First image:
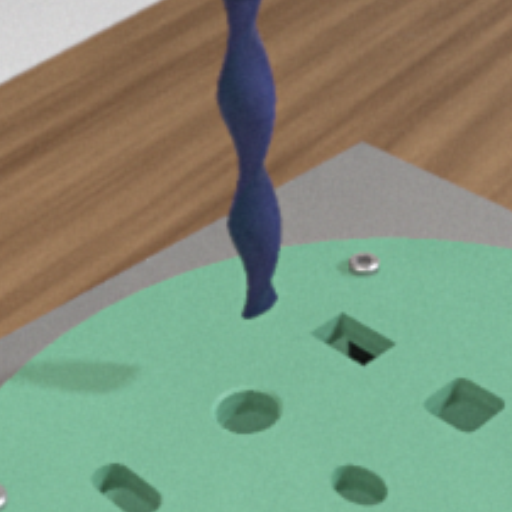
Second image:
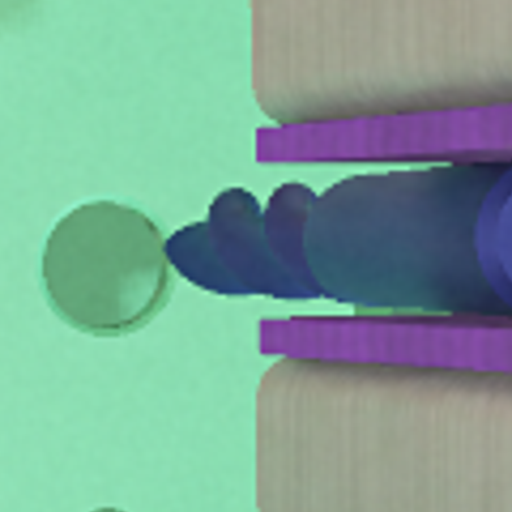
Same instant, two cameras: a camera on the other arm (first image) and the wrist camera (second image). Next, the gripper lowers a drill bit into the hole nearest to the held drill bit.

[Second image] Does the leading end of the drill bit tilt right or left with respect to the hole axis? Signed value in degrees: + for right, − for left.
-1

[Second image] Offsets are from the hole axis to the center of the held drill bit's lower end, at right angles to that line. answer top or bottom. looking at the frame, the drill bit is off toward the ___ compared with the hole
top

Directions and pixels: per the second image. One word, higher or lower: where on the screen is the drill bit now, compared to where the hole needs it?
higher

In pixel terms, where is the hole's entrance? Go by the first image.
(247, 409)

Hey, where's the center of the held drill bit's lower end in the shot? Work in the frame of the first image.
(259, 306)

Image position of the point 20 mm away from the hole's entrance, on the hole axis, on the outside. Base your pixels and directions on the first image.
(235, 282)

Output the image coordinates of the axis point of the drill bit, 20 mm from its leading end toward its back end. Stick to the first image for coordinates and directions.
(250, 162)

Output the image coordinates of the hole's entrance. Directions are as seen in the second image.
(107, 264)

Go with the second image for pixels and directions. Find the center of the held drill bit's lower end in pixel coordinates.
(213, 242)

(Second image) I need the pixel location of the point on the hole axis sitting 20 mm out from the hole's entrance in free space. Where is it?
(155, 266)

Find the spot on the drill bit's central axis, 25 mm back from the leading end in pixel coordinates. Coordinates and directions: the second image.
(301, 241)

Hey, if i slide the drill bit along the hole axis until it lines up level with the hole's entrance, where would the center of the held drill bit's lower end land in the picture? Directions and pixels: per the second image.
(178, 242)

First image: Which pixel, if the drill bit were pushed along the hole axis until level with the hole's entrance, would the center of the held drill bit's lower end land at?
(265, 386)

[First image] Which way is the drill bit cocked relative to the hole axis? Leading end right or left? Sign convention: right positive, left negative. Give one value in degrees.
0
